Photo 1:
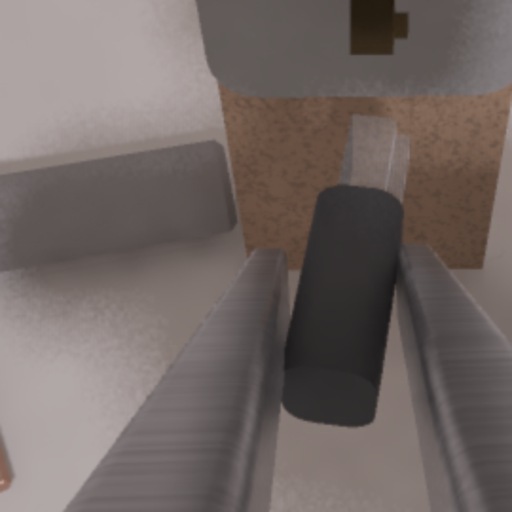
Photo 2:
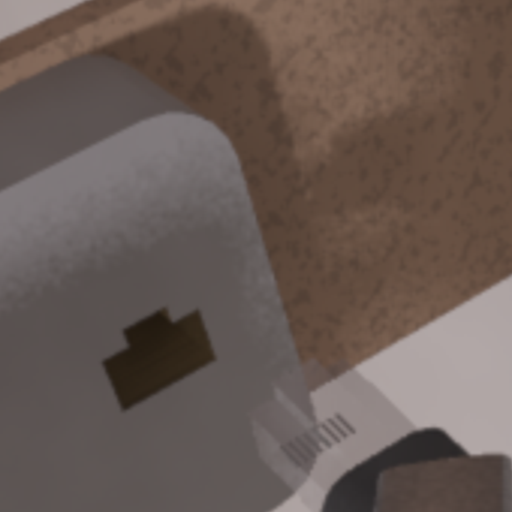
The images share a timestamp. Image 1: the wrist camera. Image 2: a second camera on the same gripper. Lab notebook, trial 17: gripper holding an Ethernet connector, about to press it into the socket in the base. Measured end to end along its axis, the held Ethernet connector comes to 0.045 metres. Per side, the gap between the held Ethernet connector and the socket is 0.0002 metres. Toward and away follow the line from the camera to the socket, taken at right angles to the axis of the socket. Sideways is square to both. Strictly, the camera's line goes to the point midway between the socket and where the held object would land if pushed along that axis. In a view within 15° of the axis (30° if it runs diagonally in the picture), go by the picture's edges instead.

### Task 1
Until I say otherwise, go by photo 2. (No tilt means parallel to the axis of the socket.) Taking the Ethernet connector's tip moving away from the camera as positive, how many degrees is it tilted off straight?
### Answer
-7.8°
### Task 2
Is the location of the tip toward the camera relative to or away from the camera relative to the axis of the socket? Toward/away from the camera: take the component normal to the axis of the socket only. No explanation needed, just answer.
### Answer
away
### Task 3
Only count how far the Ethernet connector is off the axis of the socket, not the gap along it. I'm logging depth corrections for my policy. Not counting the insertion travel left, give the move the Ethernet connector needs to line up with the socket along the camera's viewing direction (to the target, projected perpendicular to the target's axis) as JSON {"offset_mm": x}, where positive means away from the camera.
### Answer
{"offset_mm": -2.5}
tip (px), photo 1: [374, 142]
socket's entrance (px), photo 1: [372, 26]
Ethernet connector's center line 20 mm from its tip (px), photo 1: [355, 246]
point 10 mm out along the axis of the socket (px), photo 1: [372, 70]
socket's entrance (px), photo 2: [160, 360]
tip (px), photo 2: [300, 406]
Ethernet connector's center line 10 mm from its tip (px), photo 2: [356, 462]
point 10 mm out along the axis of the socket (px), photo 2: [205, 401]
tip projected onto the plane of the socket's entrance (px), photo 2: [212, 330]
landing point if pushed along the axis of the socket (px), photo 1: [373, 58]
